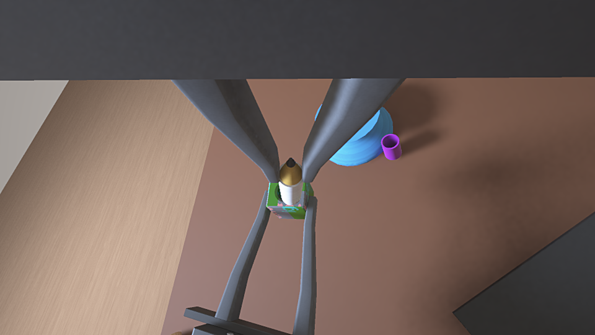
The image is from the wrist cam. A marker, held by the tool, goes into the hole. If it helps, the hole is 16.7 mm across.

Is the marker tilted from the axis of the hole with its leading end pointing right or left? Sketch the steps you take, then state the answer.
Leading end at [291, 195]
50 mm back along its center line: [291, 179]
If it were straight, that would be at [272, 169]
The difference has a component of 18.6 px right
At about 1.54 px/mm, that's 18.6 / 1.54 = 12.1 mm
Its tail end leans asin(12.1 / 50) = 14° that way, so its leading end points left
Final answer: left
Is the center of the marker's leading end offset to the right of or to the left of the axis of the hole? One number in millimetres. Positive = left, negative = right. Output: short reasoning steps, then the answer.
Leading end at [291, 195], hole at [285, 190]
Gap along the axis ≈ 10.6 mm
Pushed straight in, it lands at [294, 199]
Its miss has a component of 8.8 px right
Scale that way ≈ 1.13 px/mm
Offset = 8.8 / 1.13 = 7.8 mm
Final answer: -7.8
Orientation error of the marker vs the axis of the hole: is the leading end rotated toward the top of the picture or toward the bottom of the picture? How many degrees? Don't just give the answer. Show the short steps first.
Leading end at [291, 195]
50 mm back along its center line: [291, 179]
If it were straight, that would be at [272, 169]
The difference has a component of 10.4 px toward the bottom of the picture
At about 1.45 px/mm, that's 10.4 / 1.45 = 7.2 mm
Its tail end leans asin(7.2 / 50) = 8° that way, so its leading end points toward the top of the picture
Final answer: up, 8°
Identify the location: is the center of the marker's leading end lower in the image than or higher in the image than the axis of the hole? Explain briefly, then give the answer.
Leading end at [291, 195], hole at [285, 190]
Gap along the axis ≈ 10.6 mm
Pushed straight in, it lands at [294, 199]
Its miss has a component of 9.7 px toward the bottom of the picture
Scale that way ≈ 1.1 px/mm
Offset = 9.7 / 1.1 = 8.8 mm
Final answer: lower
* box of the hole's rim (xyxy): [276, 182, 294, 200]
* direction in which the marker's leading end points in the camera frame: [-0.02, 0.32, 0.95]
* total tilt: 16°
